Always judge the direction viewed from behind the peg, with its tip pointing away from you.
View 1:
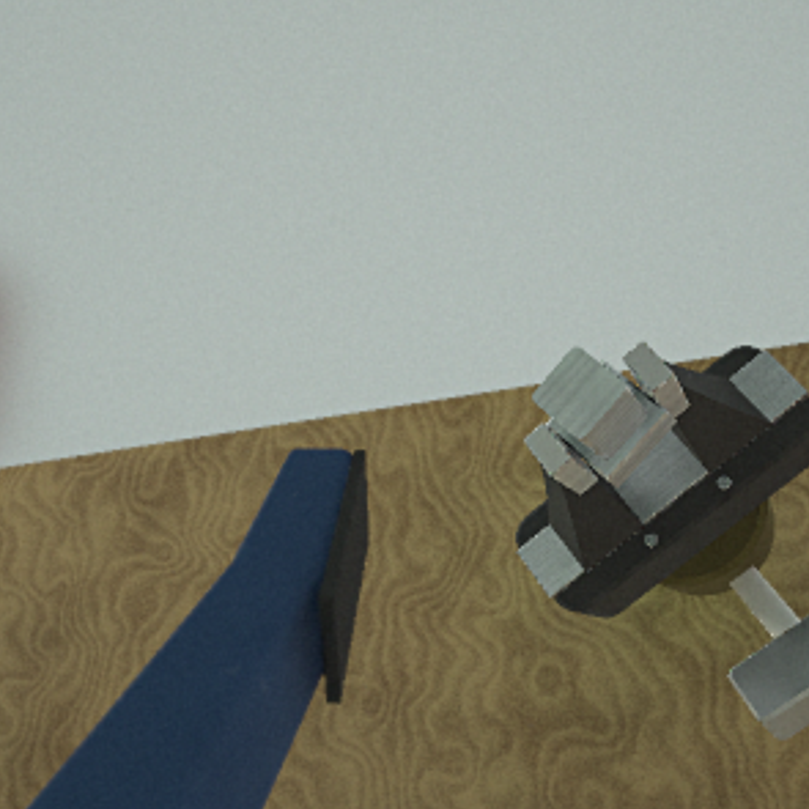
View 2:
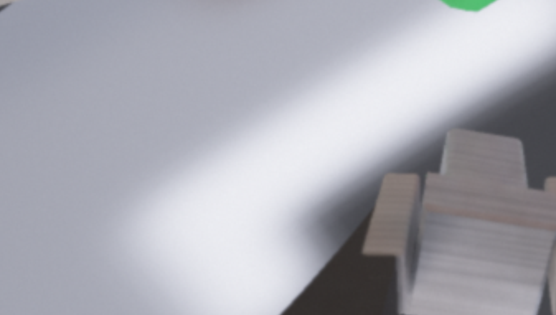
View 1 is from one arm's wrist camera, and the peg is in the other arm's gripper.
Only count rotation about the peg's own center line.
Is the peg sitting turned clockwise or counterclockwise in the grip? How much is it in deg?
Clockwise, 9°
